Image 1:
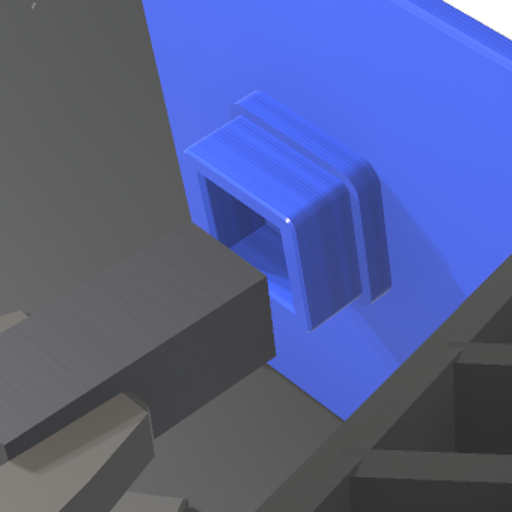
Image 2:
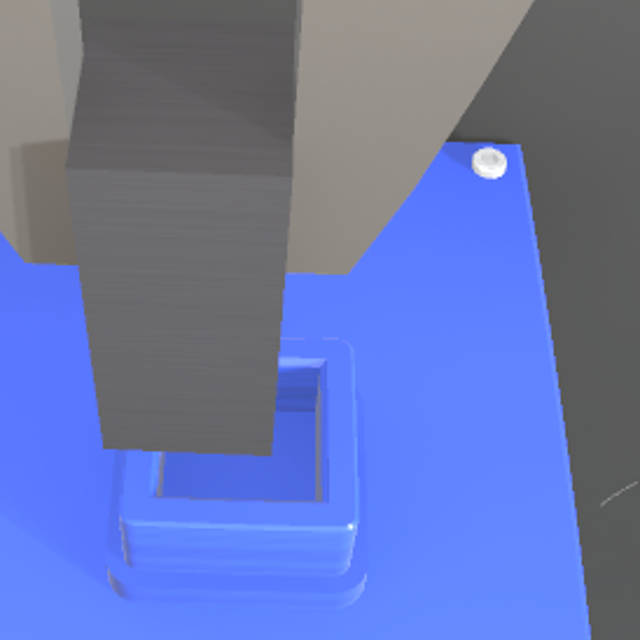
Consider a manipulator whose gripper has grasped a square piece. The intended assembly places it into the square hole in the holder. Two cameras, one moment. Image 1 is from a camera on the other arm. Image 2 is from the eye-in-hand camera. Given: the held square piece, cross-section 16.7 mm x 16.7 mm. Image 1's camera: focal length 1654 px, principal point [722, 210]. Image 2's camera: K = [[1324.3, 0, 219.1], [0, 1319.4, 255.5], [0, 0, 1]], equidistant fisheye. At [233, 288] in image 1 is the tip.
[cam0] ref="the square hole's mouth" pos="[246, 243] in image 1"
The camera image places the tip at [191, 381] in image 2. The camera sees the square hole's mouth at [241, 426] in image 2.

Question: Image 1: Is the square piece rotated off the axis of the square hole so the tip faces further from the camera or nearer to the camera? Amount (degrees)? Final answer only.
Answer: further, 2°
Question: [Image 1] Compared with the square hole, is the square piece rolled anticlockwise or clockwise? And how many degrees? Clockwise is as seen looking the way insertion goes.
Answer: clockwise, 1°
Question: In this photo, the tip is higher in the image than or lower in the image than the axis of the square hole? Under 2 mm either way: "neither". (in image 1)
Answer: lower
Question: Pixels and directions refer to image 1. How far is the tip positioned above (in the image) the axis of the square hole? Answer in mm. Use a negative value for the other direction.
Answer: -4.4
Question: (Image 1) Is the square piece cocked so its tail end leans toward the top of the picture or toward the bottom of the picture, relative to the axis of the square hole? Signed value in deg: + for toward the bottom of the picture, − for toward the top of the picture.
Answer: -2
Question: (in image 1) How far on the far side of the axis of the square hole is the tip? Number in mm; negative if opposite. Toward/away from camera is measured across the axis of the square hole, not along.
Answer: -2.8
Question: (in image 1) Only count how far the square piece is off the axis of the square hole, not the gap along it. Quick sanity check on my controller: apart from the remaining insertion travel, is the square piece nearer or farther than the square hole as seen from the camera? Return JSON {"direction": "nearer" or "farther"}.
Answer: {"direction": "nearer"}
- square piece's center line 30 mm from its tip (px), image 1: [57, 401]
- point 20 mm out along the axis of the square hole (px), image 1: [136, 317]
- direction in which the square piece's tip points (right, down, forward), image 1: [0.61, -0.48, 0.63]
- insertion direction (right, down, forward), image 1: [0.62, -0.52, 0.59]
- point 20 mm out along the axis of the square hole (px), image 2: [245, 310]
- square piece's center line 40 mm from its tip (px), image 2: [185, 111]
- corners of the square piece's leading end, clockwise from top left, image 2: [117, 312], [275, 318], [271, 456], [103, 449]
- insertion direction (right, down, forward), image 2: [0.00, 0.65, 0.76]
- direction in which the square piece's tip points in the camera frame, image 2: [0.00, 0.61, 0.79]
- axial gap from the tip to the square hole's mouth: 6.9 mm
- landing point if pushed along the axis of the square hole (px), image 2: [192, 418]
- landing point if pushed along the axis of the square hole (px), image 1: [270, 263]
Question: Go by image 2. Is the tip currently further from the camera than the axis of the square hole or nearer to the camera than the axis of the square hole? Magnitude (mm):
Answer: further, 0.9 mm
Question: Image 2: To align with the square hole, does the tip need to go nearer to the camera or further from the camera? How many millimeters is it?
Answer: nearer, 0.9 mm
